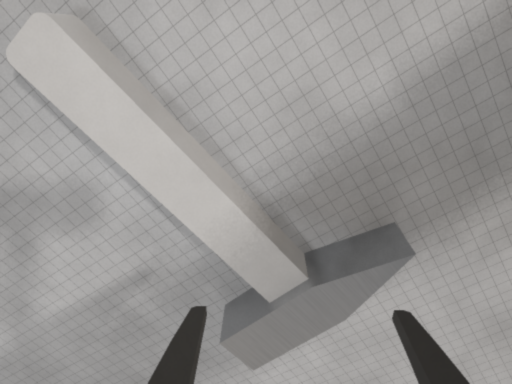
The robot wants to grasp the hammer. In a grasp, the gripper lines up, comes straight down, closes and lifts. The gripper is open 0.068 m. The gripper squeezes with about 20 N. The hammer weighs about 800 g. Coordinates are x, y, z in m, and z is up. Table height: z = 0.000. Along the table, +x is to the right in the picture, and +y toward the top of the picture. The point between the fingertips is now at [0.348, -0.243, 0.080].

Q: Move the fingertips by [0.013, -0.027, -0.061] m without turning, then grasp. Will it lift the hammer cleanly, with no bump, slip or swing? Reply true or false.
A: false

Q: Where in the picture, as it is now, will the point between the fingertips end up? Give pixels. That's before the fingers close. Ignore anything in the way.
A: [309, 266]
